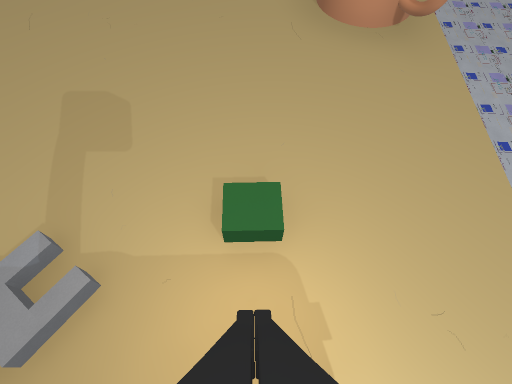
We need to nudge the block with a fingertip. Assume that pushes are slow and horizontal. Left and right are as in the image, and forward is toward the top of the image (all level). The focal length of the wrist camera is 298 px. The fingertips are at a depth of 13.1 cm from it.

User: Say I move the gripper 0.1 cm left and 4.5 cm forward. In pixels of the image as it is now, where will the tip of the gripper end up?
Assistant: (252, 227)

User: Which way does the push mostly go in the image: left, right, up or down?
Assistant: up

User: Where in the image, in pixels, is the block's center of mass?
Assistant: (252, 211)

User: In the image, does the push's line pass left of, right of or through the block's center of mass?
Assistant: Through it

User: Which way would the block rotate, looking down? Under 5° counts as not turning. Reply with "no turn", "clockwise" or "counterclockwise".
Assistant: no turn
